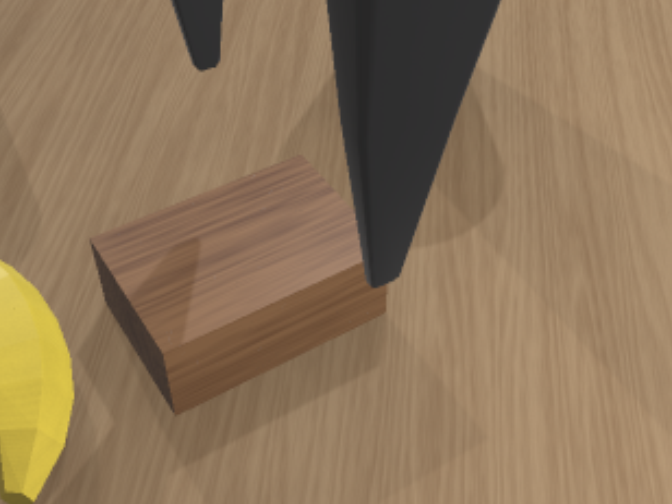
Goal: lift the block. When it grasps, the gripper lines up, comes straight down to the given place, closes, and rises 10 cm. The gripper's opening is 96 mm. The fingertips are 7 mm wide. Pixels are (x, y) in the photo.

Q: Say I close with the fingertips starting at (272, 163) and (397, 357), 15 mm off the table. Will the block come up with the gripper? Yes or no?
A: Yes
